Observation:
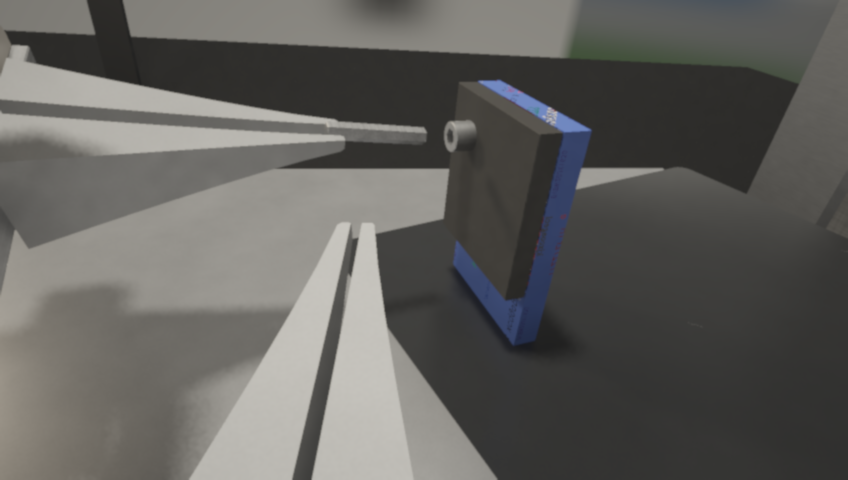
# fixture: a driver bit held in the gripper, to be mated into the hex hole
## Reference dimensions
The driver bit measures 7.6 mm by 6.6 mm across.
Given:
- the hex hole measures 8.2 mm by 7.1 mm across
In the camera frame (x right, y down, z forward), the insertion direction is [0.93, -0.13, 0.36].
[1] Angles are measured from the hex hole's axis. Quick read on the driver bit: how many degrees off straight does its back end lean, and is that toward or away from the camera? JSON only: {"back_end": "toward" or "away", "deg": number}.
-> {"back_end": "toward", "deg": 4}

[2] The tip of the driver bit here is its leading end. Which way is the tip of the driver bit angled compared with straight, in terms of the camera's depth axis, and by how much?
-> Away from the camera, 4°

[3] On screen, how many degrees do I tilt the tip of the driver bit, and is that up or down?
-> 6°, up

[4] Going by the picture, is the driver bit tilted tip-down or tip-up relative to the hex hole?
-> tip-down

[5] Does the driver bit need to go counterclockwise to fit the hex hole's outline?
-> Yes

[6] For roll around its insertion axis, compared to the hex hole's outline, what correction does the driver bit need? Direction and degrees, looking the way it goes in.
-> Counterclockwise 18°
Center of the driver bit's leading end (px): (423, 136)
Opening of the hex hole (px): (450, 137)
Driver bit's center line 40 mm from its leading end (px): (336, 131)
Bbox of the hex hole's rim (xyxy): [446, 128, 453, 145]
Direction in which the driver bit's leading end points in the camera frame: [0.90, -0.04, 0.43]
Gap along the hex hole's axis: 13 mm
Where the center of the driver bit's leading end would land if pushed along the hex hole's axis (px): (450, 134)
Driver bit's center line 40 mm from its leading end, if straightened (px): (335, 141)
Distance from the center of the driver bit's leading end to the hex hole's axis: 1 mm
